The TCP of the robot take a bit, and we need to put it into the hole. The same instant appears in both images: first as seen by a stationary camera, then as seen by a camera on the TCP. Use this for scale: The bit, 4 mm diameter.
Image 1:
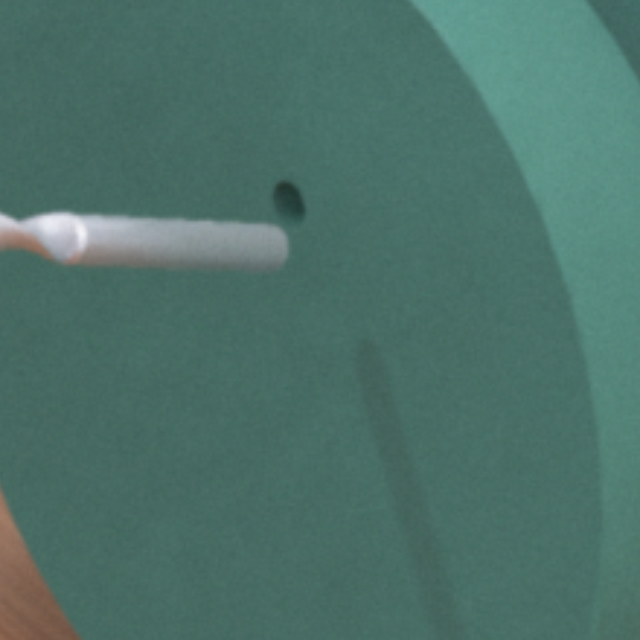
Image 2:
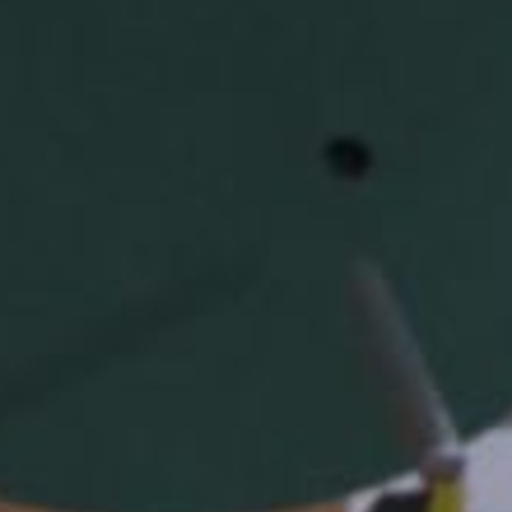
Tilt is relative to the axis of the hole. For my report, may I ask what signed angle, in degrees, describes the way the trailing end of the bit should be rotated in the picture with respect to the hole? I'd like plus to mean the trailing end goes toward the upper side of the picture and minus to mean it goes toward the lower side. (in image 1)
-13°
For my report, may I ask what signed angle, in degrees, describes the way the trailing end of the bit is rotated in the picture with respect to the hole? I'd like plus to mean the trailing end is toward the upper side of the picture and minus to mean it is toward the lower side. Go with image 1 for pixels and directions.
+13°
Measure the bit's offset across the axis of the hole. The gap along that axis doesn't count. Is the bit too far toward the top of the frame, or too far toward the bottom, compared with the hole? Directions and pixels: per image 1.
Too far toward the bottom
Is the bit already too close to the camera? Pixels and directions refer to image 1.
Yes
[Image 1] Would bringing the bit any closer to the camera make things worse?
Yes
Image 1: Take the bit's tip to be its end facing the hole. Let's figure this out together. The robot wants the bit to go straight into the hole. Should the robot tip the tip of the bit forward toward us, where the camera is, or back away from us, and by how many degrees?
Forward toward us, 15 degrees.
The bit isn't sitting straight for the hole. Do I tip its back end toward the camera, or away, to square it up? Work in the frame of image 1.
Away
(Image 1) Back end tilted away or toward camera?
toward
